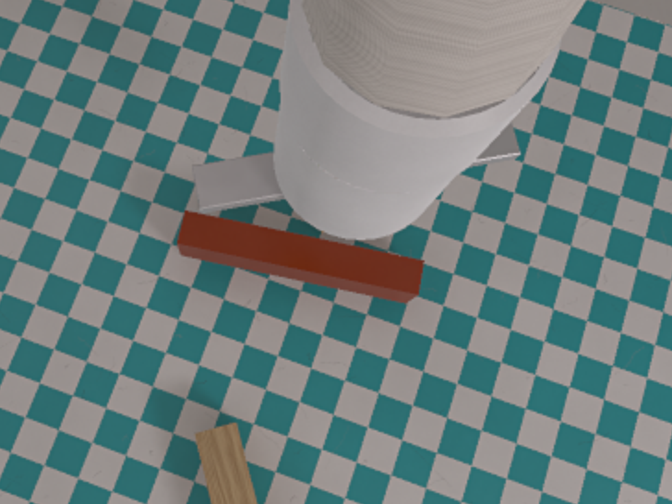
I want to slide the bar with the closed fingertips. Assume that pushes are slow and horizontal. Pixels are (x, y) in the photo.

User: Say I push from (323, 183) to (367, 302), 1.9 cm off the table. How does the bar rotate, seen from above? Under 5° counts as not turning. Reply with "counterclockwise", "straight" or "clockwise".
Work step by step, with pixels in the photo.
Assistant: In the photo, it goes mostly down.
The center of mass is at (298, 257).
The push's line passes right of the center of mass.
Pushing down, right of the center of mass, turns it clockwise.
Answer: clockwise
